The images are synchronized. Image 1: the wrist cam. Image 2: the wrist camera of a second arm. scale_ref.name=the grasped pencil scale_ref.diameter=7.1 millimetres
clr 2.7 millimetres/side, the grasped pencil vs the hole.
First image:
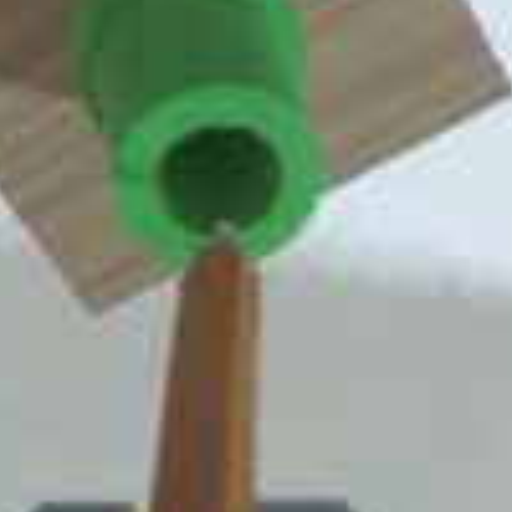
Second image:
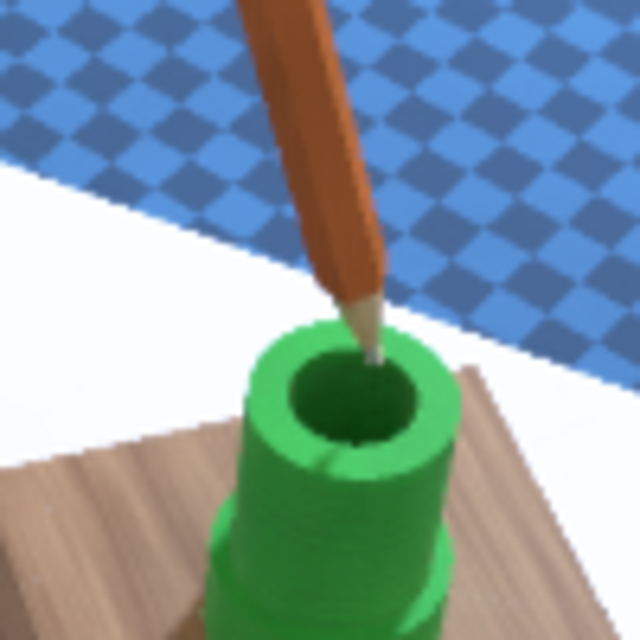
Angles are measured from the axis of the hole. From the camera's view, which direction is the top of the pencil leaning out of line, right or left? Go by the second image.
Left

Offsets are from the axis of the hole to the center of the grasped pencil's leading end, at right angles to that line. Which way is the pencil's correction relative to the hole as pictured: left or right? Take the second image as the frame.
Left

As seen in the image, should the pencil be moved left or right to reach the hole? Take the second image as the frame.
Left

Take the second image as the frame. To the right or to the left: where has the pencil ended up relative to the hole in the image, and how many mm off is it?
To the right, 1.6 mm

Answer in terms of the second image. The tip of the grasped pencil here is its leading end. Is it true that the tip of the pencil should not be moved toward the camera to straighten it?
No
